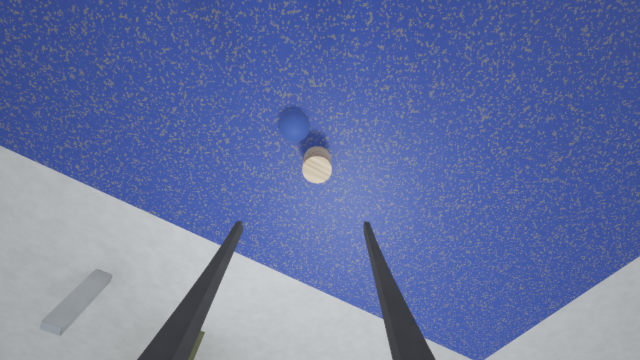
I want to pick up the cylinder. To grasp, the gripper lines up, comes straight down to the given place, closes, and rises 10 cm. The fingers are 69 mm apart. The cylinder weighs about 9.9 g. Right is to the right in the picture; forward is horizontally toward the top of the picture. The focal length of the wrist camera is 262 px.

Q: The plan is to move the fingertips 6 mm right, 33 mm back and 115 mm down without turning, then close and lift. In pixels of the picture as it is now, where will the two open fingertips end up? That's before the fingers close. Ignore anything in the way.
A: [283, 185] and [350, 186]

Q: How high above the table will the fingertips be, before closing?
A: 13 mm

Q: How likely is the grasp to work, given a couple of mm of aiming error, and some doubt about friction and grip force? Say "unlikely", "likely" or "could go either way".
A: unlikely
